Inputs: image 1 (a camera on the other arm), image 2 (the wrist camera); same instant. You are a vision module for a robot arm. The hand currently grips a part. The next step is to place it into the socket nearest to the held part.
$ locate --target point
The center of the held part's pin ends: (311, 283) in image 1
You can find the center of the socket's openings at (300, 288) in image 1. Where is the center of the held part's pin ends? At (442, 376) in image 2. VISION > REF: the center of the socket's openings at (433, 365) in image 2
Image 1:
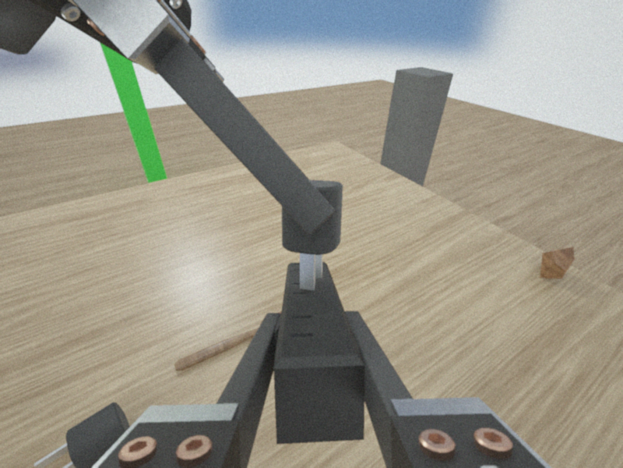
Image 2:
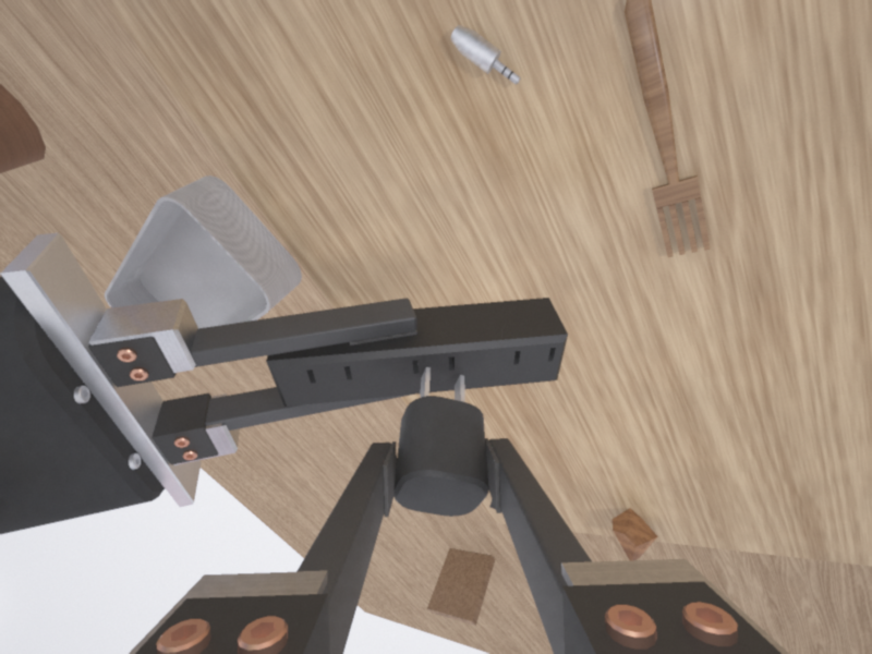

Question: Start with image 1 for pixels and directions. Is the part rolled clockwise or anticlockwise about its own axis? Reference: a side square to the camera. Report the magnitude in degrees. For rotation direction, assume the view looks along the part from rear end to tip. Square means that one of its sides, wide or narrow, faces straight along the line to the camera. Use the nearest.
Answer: 16° clockwise
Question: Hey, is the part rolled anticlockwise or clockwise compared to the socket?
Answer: Clockwise
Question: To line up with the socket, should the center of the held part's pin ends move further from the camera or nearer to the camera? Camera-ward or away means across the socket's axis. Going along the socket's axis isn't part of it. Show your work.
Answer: Image 1: tip at (311, 283), socket at (300, 288)
Image 2: tip at (442, 376), socket at (433, 365)
Let g be the gap along the axis, d the offset away from image 1's camera, and s the offset to the right in image 1
s ≈ 4.9 mm
In image 1 it looks 2.0 mm out along the axis: 0.95 g + 0.33 d - 0.01 s = 2.0
In image 2 it looks 2.7 mm across the axis (right is positive): 1.0 d - 0.09 s = 2.7
Solving: g = 1.1 mm, d = 3.1 mm
=> Nearer
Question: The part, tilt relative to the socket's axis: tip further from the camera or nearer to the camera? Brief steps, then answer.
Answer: If it were straight, the part would be seen about 72° from end-on
It's seen about 64° from end-on
Its rear end leans 72 - 64 = 8° nearer to the camera, so its tip points further from the camera
=> Further
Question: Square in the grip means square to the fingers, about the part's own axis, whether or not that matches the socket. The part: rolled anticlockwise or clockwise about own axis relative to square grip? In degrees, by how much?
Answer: 19° clockwise
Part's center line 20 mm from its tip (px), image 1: (312, 241)
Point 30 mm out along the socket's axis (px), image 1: (299, 220)
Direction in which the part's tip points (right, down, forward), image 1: [-0.01, 0.96, 0.28]
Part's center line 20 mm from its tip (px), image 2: (441, 422)
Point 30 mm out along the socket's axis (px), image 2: (443, 436)
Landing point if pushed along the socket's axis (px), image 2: (442, 374)
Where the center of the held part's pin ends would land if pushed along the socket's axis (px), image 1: (311, 285)
